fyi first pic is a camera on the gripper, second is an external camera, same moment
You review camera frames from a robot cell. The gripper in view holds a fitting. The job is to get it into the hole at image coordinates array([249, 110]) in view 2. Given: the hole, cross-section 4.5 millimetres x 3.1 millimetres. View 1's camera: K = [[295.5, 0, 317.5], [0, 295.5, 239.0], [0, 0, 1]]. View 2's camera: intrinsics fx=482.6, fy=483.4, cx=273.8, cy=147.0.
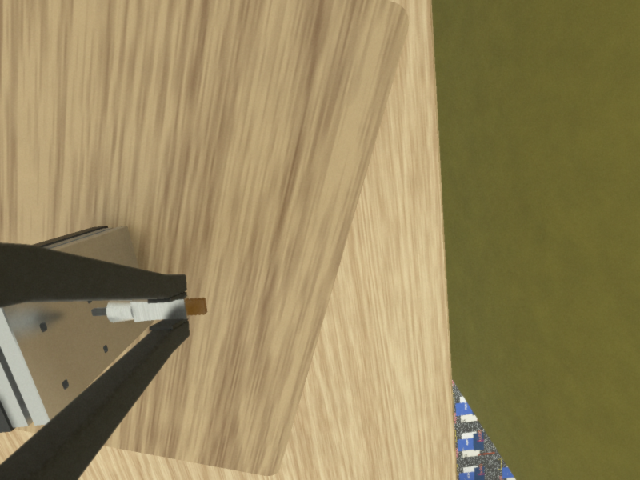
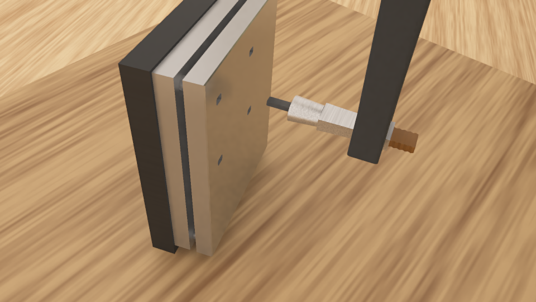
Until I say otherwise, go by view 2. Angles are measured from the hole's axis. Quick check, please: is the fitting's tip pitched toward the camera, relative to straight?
No
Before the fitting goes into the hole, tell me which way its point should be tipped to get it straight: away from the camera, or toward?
Toward
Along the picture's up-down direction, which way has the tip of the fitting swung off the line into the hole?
Upward
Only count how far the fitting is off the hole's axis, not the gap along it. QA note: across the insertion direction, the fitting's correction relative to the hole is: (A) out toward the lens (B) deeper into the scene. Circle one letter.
B
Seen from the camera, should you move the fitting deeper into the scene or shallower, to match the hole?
Deeper
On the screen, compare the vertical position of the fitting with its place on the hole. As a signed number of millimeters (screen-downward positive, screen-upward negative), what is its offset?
-5.7 mm
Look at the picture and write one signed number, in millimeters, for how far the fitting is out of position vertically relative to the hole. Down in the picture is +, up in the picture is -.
-5.7 mm
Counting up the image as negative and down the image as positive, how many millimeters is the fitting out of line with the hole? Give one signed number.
-5.7 mm
